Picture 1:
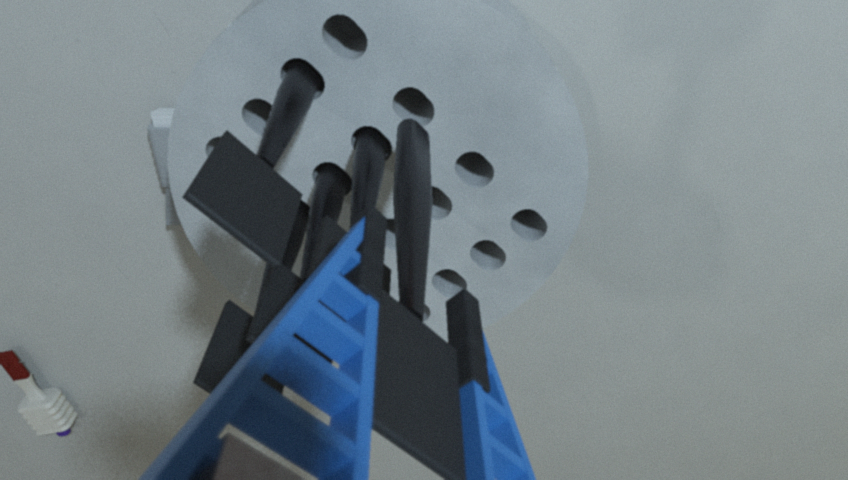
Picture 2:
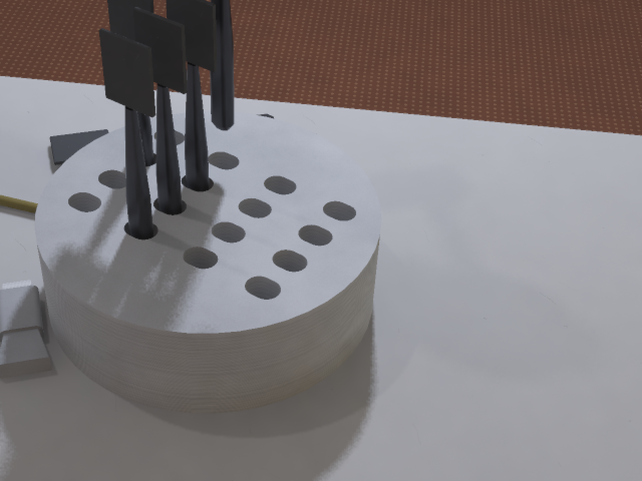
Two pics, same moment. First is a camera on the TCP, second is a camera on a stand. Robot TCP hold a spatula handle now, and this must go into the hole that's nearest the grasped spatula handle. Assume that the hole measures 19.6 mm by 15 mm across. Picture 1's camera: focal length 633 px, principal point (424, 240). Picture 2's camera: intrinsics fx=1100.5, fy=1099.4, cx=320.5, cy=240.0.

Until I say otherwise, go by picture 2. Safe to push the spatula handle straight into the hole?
Yes. It's lined up and straight, so guide it straight in.
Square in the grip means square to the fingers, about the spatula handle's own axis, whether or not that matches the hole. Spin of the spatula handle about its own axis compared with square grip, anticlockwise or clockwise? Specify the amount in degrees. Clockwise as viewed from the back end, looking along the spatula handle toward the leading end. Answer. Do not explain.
0 deg
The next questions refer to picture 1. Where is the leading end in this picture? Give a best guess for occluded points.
(413, 130)
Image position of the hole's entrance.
(413, 107)
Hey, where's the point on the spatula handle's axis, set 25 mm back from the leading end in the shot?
(413, 157)
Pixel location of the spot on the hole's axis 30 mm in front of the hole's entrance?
(413, 136)
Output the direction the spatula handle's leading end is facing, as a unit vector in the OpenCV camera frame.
[-0.01, -0.54, 0.84]
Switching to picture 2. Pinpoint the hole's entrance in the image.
(223, 160)
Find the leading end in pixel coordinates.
(222, 127)
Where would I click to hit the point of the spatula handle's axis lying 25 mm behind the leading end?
(222, 90)
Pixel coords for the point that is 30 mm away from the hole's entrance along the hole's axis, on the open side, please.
(222, 118)
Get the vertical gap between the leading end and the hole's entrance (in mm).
24 mm
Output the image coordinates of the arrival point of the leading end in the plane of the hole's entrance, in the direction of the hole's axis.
(223, 160)
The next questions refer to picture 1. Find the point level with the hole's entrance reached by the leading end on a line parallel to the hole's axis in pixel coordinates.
(413, 107)
